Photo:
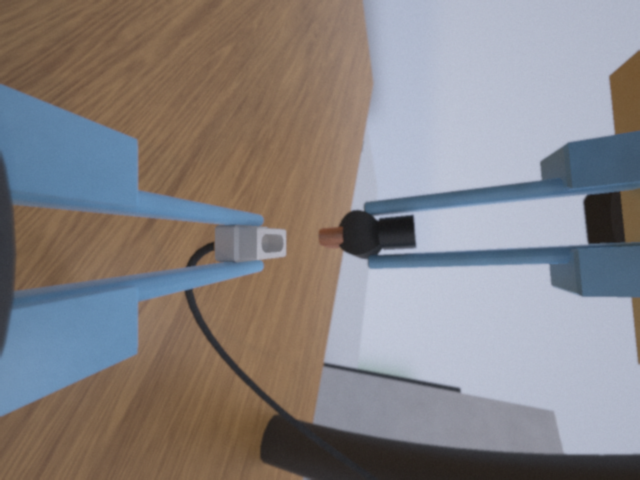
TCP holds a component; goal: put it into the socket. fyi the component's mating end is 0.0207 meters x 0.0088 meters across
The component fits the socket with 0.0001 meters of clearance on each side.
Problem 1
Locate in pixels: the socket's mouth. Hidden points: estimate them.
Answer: (273, 243)

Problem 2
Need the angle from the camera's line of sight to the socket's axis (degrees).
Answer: 59

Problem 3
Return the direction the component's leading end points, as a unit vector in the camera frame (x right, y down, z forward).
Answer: [-0.93, 0.07, 0.36]

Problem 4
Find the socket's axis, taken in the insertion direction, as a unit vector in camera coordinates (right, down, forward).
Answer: [-0.94, 0.00, 0.35]

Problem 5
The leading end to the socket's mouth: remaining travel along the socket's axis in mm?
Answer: 21 mm

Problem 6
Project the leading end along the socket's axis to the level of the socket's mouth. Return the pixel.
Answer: (289, 239)

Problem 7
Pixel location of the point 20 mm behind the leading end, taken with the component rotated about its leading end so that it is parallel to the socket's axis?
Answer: (363, 238)

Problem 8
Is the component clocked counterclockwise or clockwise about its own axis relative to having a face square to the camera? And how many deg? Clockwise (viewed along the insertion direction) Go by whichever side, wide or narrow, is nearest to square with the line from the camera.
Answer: 11° clockwise

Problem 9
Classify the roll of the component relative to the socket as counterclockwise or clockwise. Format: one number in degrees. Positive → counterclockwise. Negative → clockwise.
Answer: -9

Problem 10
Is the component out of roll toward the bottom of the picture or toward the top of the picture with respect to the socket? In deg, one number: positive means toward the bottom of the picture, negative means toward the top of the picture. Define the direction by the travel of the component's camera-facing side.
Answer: -9

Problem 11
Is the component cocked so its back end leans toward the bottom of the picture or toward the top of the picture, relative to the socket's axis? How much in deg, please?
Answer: 4° up

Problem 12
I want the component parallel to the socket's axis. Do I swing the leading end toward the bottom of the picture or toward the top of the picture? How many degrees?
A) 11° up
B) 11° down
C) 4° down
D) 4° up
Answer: D

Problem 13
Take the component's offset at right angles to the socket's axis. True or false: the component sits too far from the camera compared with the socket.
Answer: True

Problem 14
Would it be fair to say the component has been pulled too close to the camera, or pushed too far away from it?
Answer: pushed

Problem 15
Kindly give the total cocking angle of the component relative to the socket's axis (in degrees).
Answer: 4
